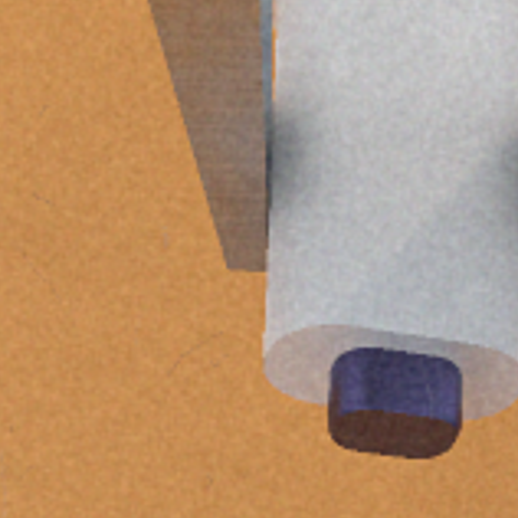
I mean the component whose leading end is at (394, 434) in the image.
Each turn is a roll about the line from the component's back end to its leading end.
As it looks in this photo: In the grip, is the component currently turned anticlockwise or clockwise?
Clockwise

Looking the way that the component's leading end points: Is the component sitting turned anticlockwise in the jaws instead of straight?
Yes

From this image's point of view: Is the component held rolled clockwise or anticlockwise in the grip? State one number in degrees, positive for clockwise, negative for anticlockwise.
12

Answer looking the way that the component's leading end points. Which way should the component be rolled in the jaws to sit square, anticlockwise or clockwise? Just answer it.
Clockwise
